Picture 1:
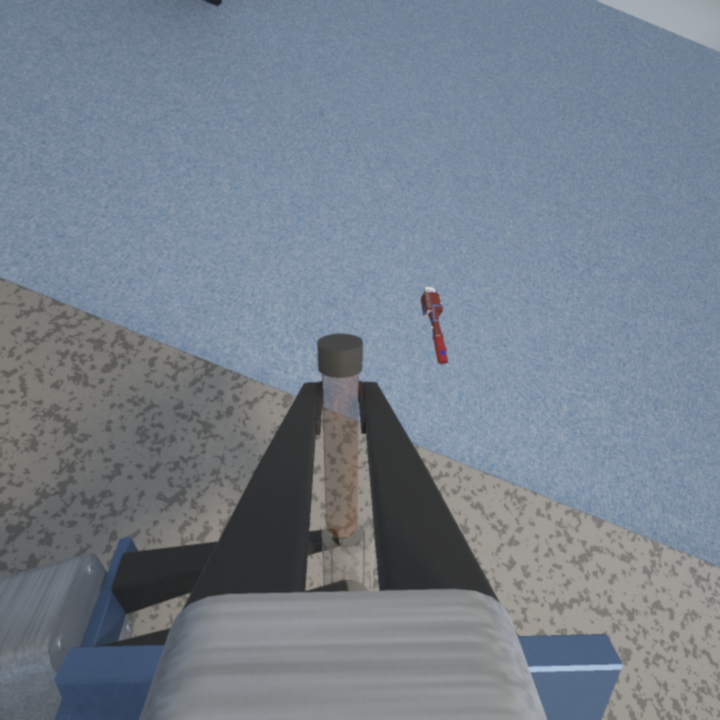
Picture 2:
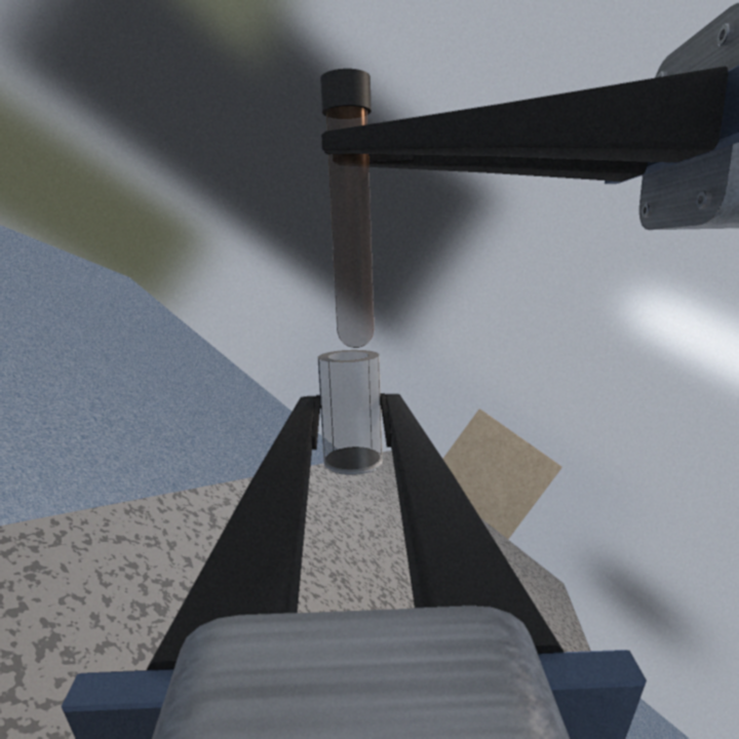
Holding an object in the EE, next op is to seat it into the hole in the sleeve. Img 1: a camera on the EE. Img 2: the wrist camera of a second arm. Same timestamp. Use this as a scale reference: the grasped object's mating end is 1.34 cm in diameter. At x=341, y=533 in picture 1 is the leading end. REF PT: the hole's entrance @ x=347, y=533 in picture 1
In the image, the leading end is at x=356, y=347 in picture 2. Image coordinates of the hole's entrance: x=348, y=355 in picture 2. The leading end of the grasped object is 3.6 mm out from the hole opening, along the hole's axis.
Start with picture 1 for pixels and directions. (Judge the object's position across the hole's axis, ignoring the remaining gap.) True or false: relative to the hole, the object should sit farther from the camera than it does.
True

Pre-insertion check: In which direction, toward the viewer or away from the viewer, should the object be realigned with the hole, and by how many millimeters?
Away from the viewer, 3.4 mm

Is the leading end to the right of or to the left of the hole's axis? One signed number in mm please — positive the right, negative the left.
-2.6

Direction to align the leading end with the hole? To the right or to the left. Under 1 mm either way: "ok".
Right

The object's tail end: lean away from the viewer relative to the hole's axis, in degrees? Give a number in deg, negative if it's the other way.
0.0
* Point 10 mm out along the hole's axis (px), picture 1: x=347, y=515
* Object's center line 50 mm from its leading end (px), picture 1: x=340, y=433
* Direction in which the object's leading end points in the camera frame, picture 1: [0.00, 0.92, 0.40]
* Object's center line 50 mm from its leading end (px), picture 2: x=350, y=201
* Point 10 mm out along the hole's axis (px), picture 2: x=347, y=328
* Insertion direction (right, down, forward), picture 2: [0.04, 0.98, 0.22]
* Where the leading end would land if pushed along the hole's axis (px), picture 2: x=356, y=357
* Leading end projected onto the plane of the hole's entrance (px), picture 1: x=341, y=539
